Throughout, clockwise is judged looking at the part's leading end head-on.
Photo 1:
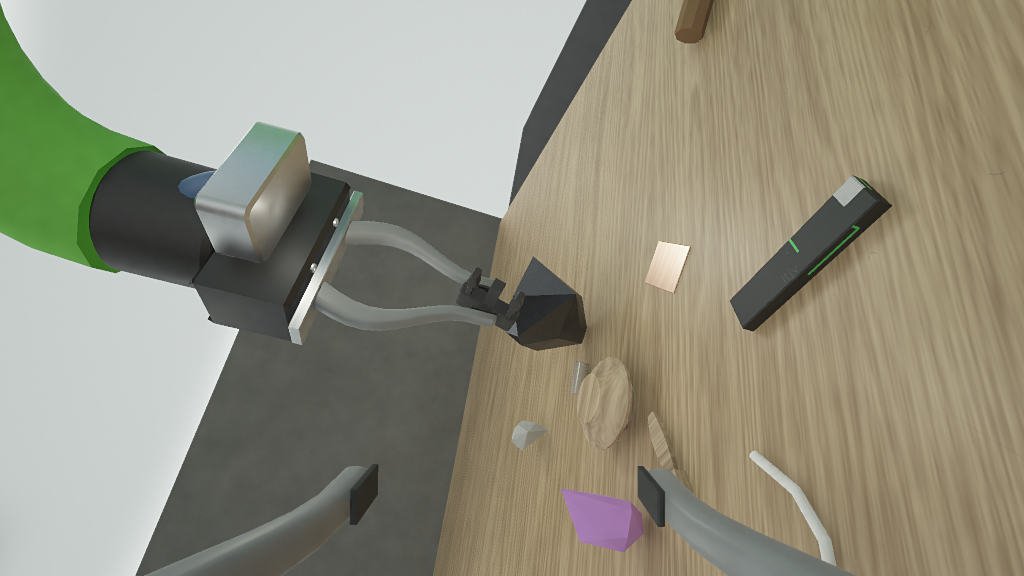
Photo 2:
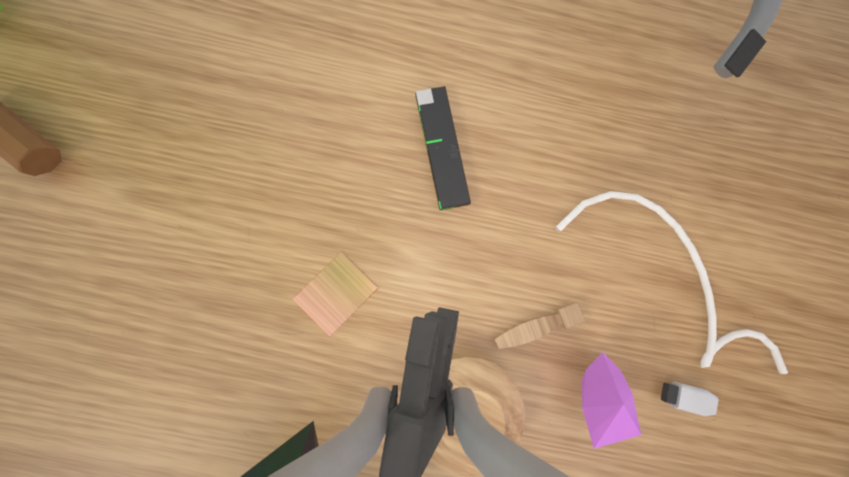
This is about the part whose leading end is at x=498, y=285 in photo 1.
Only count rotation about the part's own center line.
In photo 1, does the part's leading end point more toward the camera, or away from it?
toward

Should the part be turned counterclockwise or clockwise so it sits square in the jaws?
counterclockwise

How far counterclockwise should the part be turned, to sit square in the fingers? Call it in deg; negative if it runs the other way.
+16
